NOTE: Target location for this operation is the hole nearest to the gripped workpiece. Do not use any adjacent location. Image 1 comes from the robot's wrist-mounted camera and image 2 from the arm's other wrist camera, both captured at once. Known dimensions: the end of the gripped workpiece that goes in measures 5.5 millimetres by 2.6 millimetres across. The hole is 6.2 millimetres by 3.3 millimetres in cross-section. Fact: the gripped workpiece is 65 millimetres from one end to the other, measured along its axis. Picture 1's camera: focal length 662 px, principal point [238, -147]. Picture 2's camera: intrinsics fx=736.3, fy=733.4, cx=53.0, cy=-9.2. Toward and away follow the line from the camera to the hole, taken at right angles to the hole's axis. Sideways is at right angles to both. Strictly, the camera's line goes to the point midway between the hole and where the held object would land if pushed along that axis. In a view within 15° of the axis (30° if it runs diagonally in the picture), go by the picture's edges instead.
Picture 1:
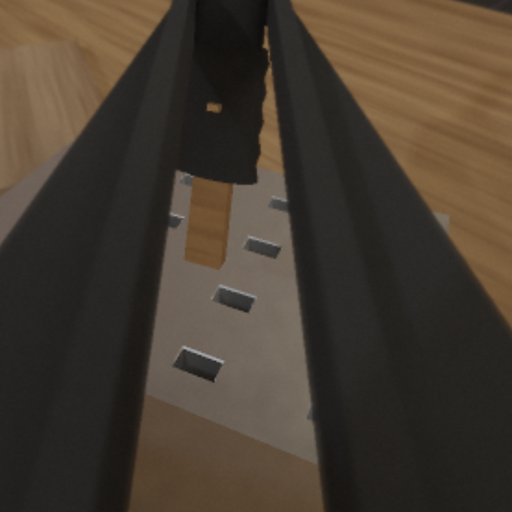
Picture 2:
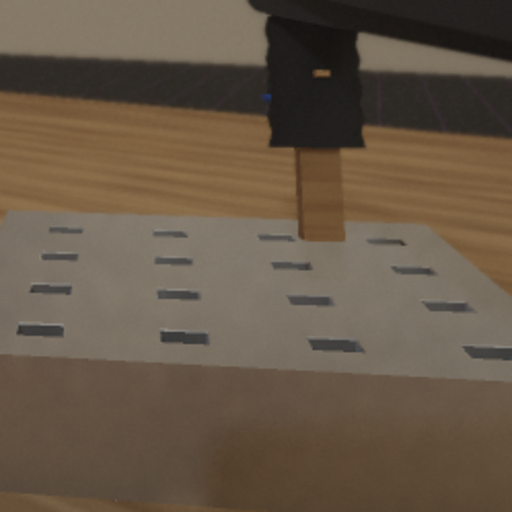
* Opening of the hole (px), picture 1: [197, 363]
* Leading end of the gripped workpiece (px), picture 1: [204, 261]
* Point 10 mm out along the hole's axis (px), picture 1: [199, 296]
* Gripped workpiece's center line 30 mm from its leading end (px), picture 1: [227, 48]
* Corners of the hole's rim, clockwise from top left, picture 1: [183, 347], [222, 361], [213, 380], [172, 365]
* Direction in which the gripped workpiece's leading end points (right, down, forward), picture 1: [-0.11, 0.99, -0.12]
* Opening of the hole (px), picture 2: [335, 344]
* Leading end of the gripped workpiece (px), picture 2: [321, 240]
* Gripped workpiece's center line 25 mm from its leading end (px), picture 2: [312, 56]
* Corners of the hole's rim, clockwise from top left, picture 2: [307, 336], [356, 339], [364, 352], [313, 349]
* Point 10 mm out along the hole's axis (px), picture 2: [335, 268]
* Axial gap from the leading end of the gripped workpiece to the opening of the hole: 12.4 mm
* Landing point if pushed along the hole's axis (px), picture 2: [321, 331]
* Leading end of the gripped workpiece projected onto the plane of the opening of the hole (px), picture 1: [202, 342]
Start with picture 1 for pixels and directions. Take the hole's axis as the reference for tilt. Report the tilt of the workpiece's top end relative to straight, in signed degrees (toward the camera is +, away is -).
-11°
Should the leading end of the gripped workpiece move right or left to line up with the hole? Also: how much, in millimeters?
Left, 0.6 mm
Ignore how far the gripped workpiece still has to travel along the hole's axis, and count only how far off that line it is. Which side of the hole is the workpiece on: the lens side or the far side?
the far side
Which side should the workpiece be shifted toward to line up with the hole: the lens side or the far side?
the lens side
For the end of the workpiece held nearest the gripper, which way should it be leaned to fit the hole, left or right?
left
